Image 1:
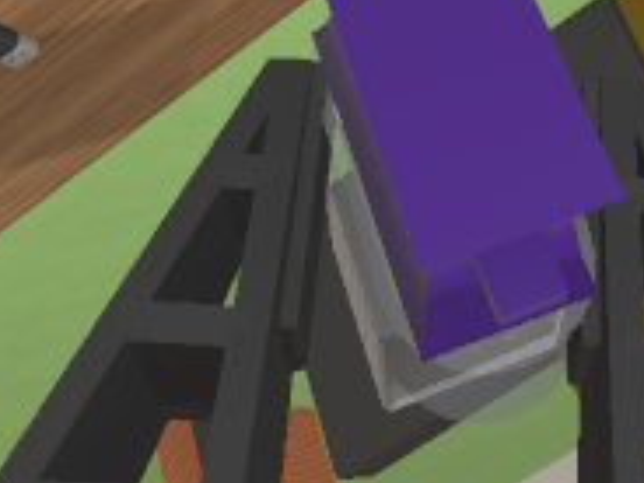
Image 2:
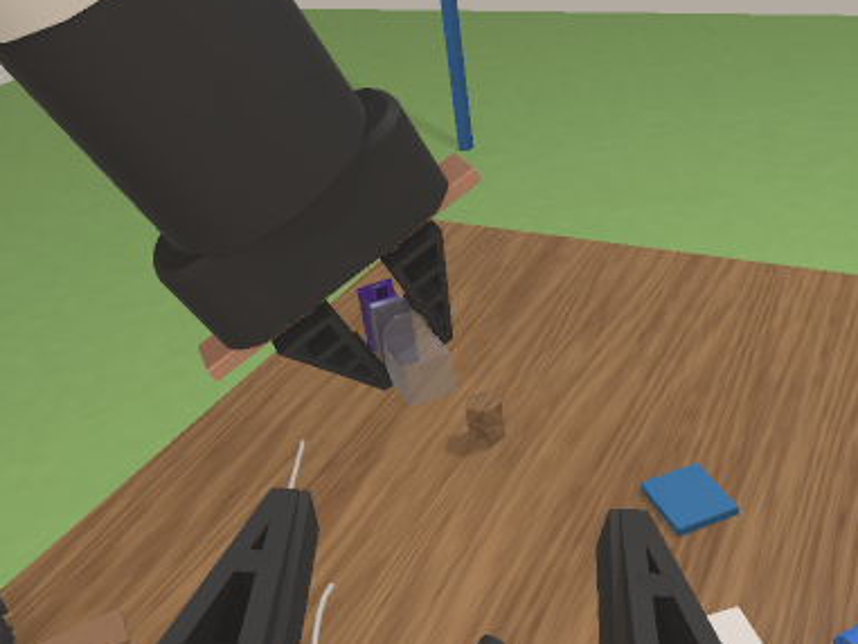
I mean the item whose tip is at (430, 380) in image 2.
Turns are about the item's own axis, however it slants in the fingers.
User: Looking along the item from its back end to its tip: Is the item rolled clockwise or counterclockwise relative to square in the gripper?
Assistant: Counterclockwise
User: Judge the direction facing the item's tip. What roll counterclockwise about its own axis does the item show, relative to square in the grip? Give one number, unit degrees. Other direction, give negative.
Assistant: -23
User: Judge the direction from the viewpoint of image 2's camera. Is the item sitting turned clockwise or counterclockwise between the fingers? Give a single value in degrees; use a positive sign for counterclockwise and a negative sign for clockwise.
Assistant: -23
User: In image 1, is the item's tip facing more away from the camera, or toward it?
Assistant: Away
